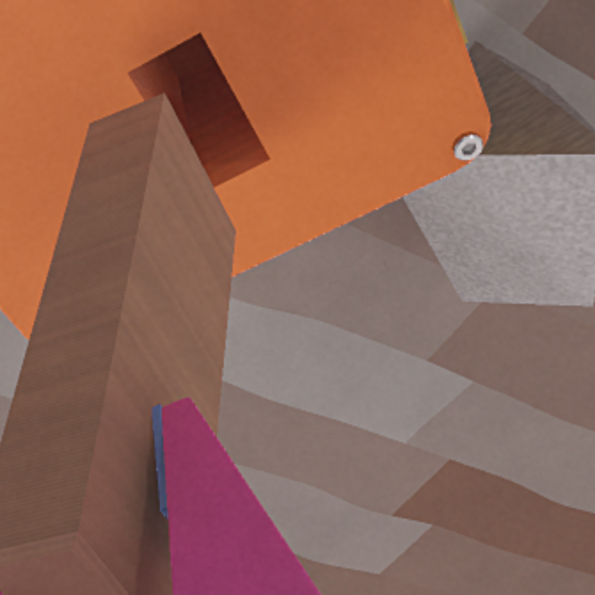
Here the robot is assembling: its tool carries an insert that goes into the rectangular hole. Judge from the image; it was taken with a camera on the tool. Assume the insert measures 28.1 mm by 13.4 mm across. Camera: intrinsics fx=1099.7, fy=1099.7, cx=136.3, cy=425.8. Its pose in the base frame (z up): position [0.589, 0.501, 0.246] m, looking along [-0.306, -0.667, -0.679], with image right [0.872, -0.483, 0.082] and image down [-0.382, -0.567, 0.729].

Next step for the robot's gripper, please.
Tilt the insert's rear end 11° right and 3° away from the camera, pivoting on its tip. Shift the insert 0.0078 m right. Then slide it straight in.
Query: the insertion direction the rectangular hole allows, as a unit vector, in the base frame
[0.00, 0.00, -1.00]
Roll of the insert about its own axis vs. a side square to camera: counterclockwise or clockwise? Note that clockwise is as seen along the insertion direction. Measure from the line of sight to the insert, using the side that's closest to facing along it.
Counterclockwise
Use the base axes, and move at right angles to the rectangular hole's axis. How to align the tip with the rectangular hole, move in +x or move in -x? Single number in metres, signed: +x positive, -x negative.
0.0075
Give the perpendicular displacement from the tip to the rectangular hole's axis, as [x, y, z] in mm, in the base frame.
[7.5, -2.2, 0.0]
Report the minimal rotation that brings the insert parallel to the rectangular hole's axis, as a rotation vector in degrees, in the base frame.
[6, 10, 0]
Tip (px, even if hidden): (165, 174)
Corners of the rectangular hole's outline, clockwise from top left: (126, 72), (200, 32), (270, 159), (202, 193)
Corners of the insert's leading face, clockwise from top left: (100, 122), (161, 98), (227, 223), (169, 243)
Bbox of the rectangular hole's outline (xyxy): [126, 32, 270, 193]
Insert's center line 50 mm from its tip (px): (129, 381)
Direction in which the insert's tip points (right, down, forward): [0.12, -0.72, 0.69]
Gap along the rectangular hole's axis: 0.0140 m
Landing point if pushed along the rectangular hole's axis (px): (157, 128)
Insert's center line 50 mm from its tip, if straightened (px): (202, 386)
